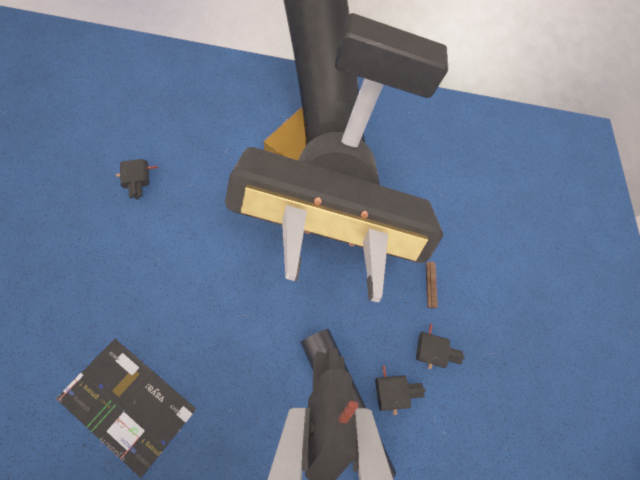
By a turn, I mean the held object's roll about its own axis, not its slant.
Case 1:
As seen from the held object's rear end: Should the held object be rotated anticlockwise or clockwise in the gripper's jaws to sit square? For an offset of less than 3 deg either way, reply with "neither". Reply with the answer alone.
Anticlockwise
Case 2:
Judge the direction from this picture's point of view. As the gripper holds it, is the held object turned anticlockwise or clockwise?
Clockwise
